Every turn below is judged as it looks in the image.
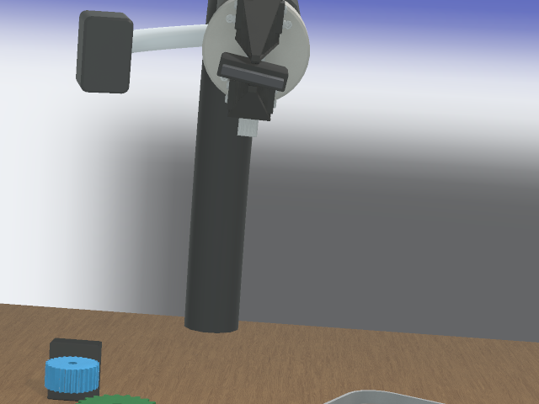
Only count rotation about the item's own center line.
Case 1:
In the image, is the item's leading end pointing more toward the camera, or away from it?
Toward
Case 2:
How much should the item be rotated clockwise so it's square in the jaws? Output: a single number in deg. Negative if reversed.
-8
